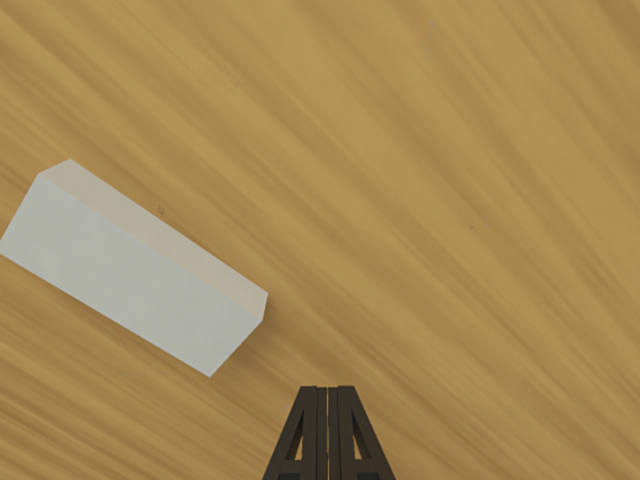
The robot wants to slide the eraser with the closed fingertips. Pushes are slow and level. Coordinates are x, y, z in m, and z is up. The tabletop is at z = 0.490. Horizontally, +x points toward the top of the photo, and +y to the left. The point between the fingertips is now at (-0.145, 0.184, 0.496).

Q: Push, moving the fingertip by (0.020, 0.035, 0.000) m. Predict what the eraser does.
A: It slides, and turns clockwise by about 20° (seen from above).

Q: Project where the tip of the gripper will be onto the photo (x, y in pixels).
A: (179, 329)

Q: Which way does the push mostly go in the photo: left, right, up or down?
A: left

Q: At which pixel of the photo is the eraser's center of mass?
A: (143, 273)
